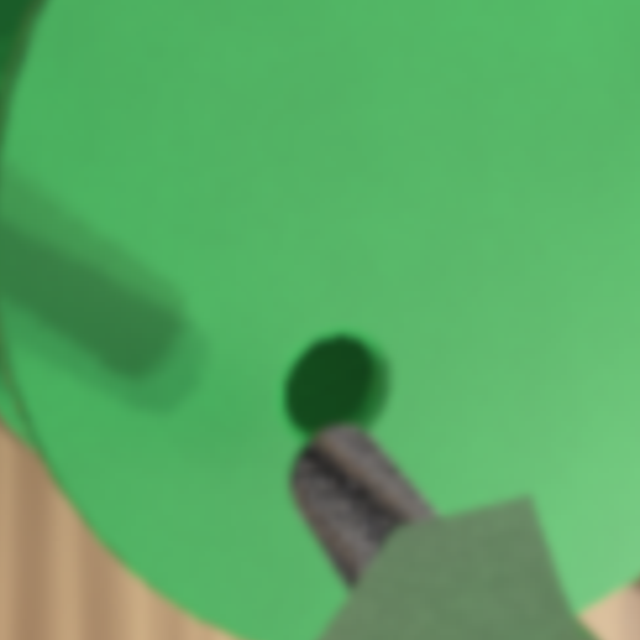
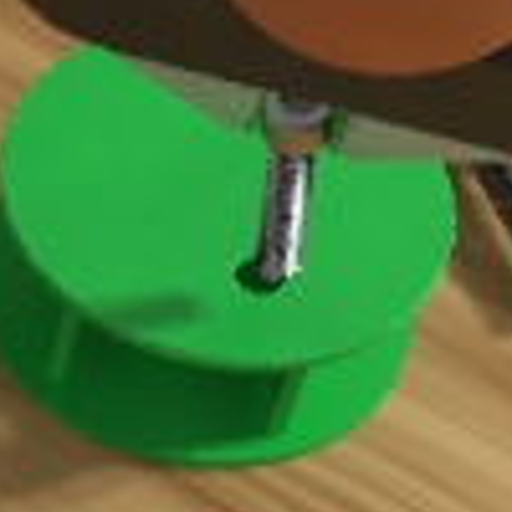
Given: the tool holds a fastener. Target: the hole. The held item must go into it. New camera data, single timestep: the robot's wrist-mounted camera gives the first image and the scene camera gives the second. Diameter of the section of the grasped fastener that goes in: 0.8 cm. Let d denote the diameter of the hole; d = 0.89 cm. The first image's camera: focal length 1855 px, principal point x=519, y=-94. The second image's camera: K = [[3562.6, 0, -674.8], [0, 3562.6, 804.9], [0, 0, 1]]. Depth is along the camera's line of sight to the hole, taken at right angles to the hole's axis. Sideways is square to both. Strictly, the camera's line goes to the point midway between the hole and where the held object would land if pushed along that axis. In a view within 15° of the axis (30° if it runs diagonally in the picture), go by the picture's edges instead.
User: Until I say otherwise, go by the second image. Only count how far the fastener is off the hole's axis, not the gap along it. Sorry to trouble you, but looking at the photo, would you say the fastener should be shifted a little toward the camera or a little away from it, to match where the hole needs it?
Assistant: away
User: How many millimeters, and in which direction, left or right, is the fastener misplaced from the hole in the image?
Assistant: 2 mm, right
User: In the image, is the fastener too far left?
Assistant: No
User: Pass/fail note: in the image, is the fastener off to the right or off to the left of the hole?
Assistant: Off to the right
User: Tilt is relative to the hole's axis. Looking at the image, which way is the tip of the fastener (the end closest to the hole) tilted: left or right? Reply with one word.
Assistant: right
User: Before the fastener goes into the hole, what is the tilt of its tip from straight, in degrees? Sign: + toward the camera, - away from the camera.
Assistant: -9°
